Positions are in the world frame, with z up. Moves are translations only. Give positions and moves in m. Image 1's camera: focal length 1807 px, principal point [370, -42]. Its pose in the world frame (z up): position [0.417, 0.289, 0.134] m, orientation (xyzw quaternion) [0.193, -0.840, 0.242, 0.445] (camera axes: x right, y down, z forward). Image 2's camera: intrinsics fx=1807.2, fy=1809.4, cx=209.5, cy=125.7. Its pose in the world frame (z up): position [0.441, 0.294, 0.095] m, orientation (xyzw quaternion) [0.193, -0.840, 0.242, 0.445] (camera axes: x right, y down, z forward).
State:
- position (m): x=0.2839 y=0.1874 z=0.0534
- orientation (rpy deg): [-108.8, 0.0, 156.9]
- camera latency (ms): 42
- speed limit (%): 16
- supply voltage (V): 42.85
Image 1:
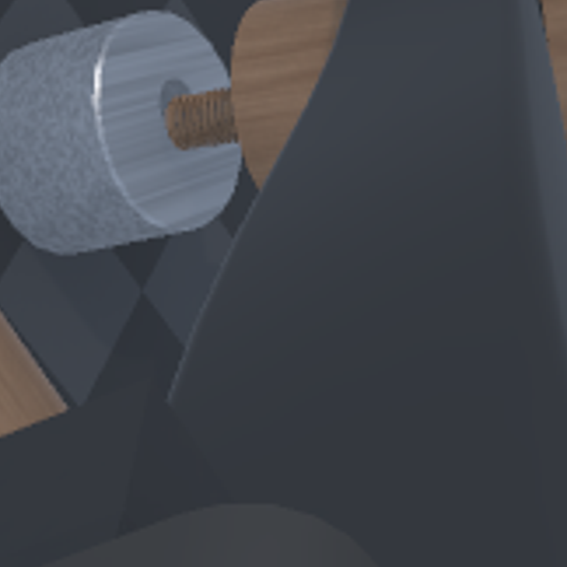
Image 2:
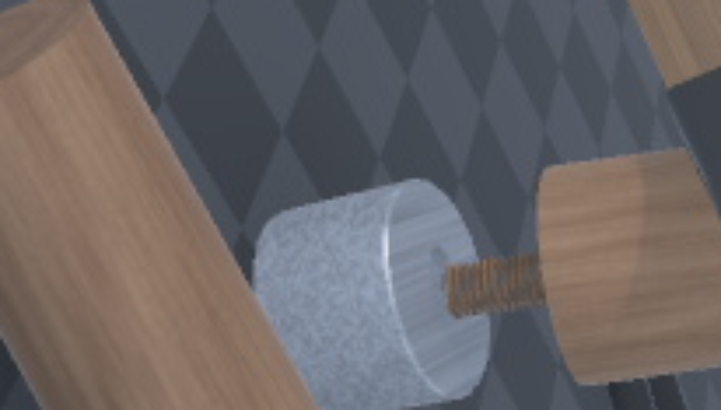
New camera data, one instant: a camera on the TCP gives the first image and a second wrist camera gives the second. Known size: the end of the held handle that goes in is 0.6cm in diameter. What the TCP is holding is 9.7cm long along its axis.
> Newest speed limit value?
16%
